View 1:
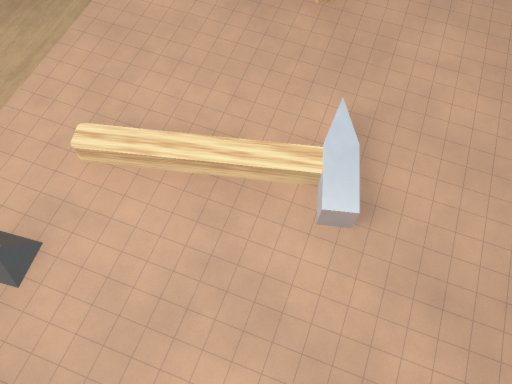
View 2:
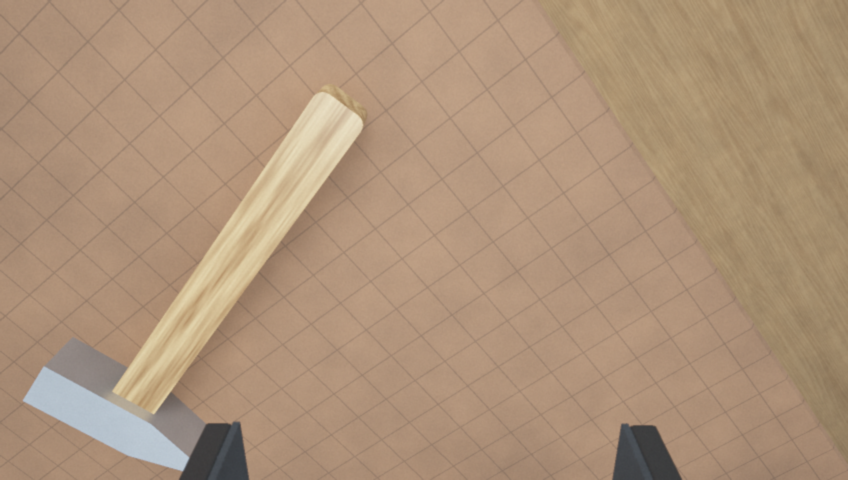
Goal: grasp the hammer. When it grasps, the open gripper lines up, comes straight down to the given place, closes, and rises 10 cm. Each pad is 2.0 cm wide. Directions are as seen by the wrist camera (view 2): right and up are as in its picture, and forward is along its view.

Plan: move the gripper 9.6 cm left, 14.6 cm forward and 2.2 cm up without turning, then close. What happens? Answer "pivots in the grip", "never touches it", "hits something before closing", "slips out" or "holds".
holds

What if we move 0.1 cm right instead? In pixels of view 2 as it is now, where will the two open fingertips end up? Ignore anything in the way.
[252, 461] and [618, 463]

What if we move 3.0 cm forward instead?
[282, 417] and [576, 418]
